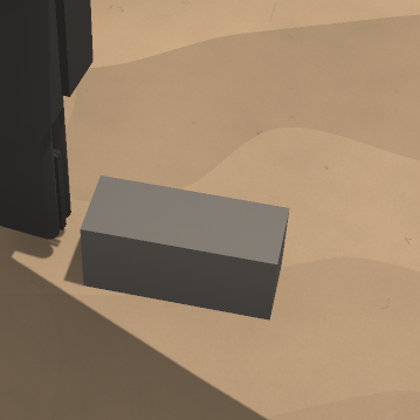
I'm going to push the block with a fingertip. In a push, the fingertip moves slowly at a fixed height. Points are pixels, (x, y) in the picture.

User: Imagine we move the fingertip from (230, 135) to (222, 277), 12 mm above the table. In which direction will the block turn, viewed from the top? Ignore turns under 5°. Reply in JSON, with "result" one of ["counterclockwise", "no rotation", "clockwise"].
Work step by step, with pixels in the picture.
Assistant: In the picture, it goes mostly down.
The center of mass is at (185, 247).
The push's line passes right of the center of mass.
Pushing down, right of the center of mass, turns it clockwise.
Answer: {"result": "clockwise"}
